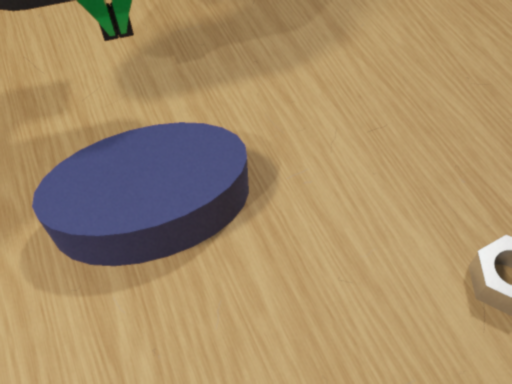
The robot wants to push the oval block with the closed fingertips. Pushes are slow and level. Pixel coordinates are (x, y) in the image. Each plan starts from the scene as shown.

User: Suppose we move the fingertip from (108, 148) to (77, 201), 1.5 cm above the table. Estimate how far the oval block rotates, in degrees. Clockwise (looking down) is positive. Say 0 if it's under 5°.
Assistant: -26

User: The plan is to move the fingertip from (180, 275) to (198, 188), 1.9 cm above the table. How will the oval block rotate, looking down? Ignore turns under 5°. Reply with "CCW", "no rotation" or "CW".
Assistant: CCW

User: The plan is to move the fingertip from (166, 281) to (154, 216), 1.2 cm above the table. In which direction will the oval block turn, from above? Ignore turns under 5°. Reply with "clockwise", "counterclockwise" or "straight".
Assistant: straight
